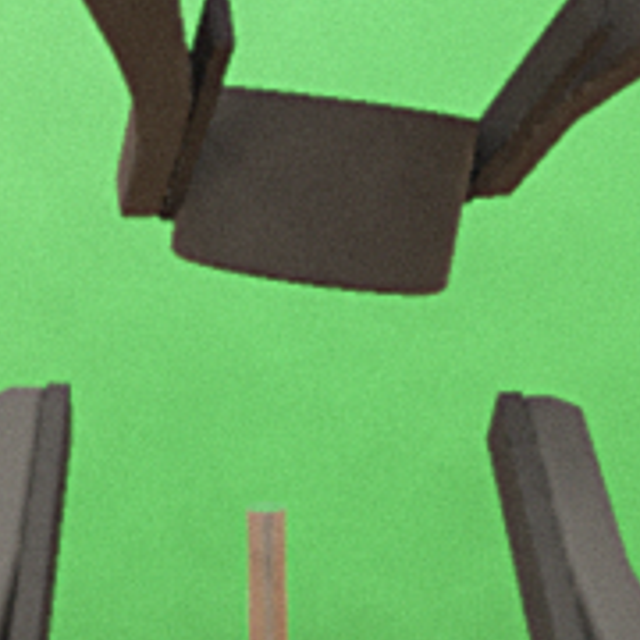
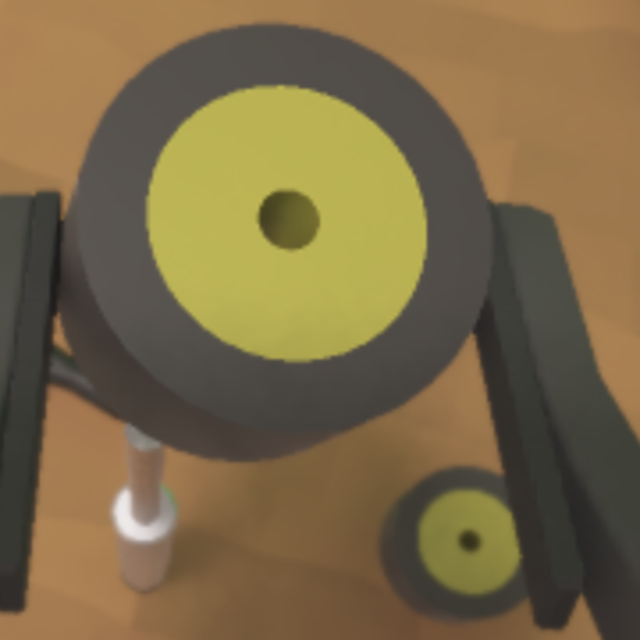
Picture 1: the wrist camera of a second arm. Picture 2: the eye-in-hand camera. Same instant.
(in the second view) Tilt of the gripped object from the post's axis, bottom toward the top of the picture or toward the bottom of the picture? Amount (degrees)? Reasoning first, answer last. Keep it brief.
Bottom at x=232, y=282
10 mm back along its center line: x=261, y=250
If it were straight, that would be at x=240, y=244
The difference has a component of 6.1 px toward the bottom of the picture
At about 12.16 px/mm, that's 6.1 / 12.16 = 0.5 mm
Its top leans asin(0.5 / 10) = 3° that way, so its bottom points toward the top of the picture
Answer: up, 3°

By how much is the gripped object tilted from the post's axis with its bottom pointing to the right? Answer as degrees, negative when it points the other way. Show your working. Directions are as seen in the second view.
Bottom at x=232, y=282
10 mm back along its center line: x=261, y=250
If it were straight, that would be at x=240, y=244
The difference has a component of 20.0 px to the right
At about 12.87 px/mm, that's 20.0 / 12.87 = 1.6 mm
Its top leans asin(1.6 / 10) = 9° that way, so its bottom points to the left
Answer: -9

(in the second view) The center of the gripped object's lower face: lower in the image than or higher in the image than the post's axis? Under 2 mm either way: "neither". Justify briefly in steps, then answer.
Bottom at x=232, y=282, post at x=146, y=429
Gap along the axis ≈ 24.1 mm
Pushed straight on, it lands at x=216, y=352
Its miss has a component of 76.3 px toward the top of the picture
Scale that way ≈ 9.62 px/mm
Offset = 76.3 / 9.62 = 7.9 mm
Answer: higher
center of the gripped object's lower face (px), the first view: x=306, y=272
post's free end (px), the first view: x=266, y=507
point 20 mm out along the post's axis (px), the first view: x=263, y=321
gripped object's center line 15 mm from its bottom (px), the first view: x=328, y=133
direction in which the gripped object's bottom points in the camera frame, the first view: [-0.13, 0.96, 0.25]
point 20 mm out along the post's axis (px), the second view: x=147, y=384
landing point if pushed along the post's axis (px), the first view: x=307, y=484
